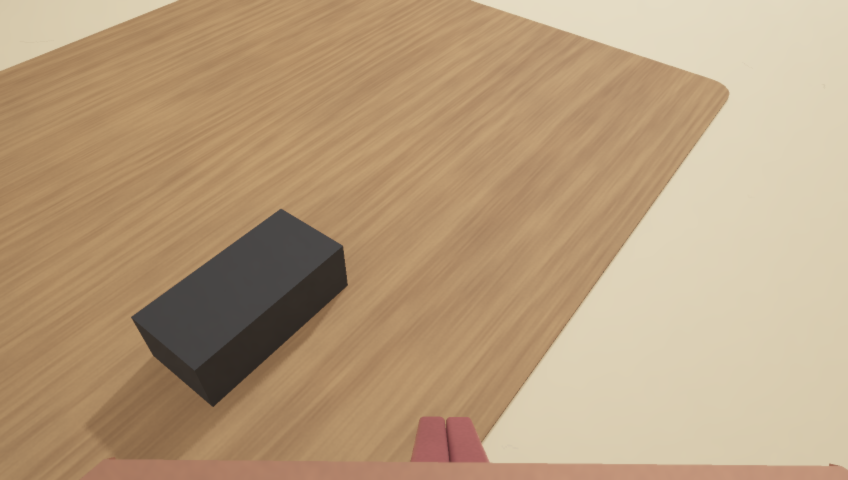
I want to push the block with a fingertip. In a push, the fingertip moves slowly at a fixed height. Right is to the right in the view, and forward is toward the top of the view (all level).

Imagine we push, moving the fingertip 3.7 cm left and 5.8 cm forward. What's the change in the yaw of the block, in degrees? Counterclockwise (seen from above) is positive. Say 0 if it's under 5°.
22
